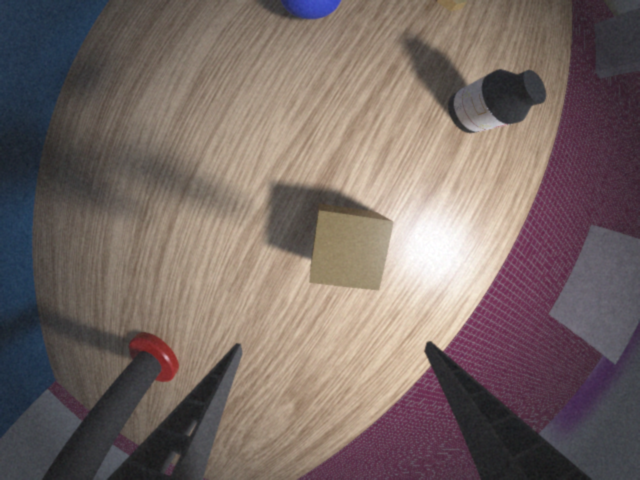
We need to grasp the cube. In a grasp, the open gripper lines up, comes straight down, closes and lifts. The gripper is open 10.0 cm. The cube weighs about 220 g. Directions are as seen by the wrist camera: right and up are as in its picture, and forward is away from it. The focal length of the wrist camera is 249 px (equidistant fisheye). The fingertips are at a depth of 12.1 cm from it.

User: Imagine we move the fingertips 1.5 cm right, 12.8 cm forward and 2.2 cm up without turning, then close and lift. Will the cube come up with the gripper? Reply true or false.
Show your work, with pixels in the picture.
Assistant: Open fingertips: (293, 276) and (391, 276)
Their height above the table: 2.8 cm
Way in: clear.
The fingers overlap it by 3.4 cm from their tips.
They meet a corner or a slope.
That's too steep for friction to hold.
Answer: false
